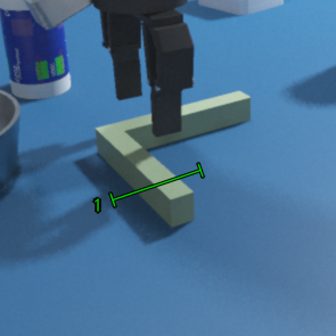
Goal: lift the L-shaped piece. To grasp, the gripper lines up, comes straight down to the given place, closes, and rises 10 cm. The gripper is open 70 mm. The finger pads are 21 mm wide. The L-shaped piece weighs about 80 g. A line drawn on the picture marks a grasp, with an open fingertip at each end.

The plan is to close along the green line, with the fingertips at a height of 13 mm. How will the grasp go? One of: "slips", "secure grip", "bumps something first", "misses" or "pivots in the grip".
secure grip
